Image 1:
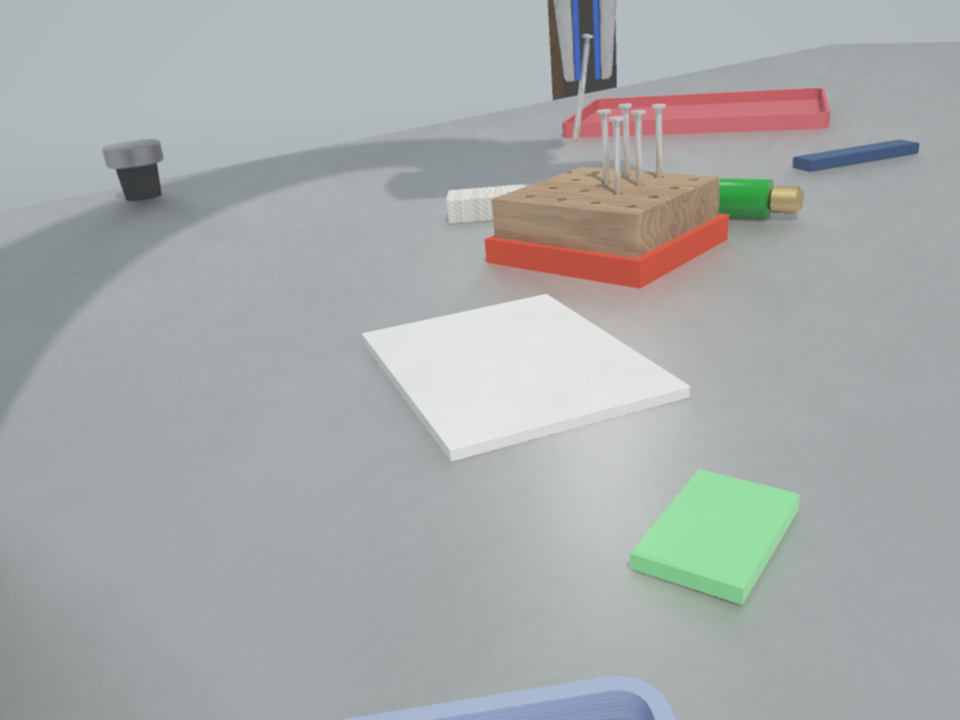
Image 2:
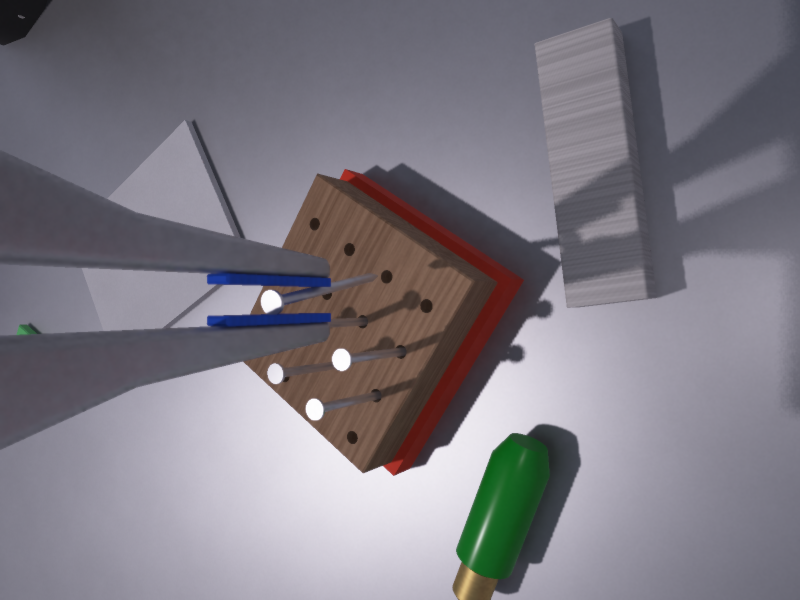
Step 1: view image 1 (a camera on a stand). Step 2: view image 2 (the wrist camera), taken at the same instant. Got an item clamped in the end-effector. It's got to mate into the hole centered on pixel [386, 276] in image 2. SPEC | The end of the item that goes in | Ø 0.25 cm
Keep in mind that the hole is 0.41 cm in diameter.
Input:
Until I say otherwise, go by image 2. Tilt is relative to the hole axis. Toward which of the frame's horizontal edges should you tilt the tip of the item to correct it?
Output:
Toward the bottom edge
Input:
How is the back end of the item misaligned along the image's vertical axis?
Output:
Tilted down
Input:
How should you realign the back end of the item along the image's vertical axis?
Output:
Tilt it up
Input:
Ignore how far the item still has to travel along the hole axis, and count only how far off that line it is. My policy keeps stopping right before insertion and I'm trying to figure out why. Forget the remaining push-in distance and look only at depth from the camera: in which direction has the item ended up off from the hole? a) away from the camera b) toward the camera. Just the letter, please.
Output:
b
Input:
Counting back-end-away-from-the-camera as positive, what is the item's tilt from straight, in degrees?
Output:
-2.1 degrees
